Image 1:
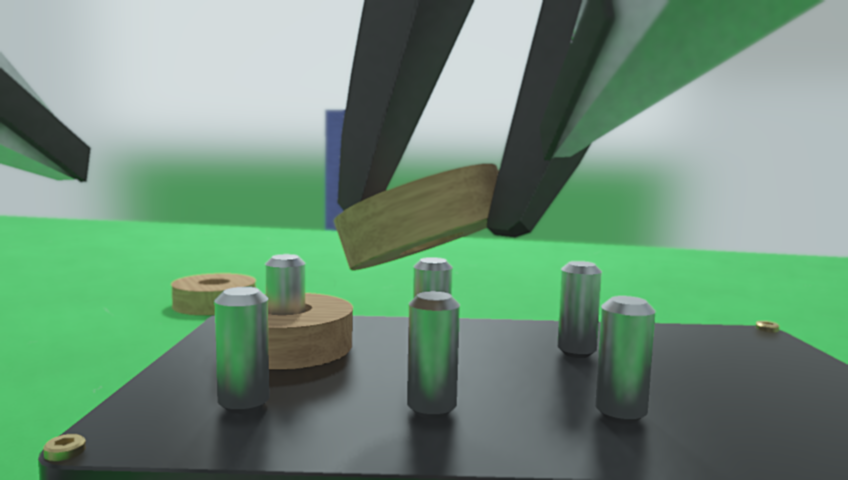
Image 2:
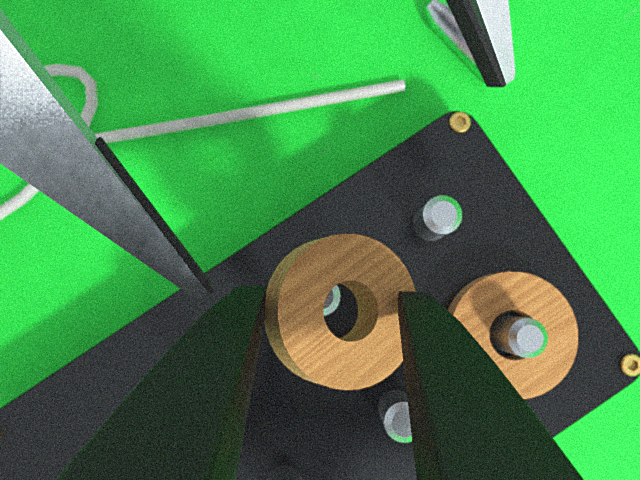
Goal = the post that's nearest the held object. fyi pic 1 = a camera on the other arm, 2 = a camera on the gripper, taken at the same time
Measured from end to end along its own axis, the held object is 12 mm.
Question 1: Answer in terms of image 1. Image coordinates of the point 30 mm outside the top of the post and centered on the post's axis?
(437, 157)

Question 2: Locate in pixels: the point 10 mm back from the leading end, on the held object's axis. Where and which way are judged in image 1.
(417, 201)

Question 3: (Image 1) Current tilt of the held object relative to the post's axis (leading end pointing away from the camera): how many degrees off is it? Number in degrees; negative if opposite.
-13

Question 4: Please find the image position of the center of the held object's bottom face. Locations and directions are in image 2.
(332, 310)

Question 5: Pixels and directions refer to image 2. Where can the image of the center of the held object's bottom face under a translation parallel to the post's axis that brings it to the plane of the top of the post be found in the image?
(332, 309)

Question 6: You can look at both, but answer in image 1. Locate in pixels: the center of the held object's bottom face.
(432, 243)

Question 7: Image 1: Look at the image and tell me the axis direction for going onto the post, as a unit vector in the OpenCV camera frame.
[-0.02, 0.99, 0.14]

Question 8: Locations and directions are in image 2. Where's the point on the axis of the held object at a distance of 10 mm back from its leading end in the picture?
(348, 310)

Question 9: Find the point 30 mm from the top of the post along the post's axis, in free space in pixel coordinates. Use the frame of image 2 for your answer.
(318, 296)

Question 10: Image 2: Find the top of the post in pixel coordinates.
(320, 296)

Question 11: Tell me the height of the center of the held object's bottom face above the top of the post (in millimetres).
11 mm

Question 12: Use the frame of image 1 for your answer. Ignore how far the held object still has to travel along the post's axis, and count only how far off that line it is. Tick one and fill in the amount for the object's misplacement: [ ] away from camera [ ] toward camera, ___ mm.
Away from camera, 5 mm

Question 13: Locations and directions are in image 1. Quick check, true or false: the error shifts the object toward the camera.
False

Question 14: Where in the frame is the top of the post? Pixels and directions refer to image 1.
(434, 295)

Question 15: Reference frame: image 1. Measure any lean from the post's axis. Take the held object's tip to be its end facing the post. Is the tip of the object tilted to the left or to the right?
The tip is tilted to the right.

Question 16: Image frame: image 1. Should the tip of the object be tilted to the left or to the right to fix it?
The tip should be tilted to the left.

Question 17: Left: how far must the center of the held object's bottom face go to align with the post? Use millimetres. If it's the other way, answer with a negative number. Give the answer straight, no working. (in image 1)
-1

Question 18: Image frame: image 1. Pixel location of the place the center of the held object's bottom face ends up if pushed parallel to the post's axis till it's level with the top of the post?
(431, 290)

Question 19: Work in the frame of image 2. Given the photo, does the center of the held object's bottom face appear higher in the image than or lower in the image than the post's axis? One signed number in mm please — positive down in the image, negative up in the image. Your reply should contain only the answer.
4
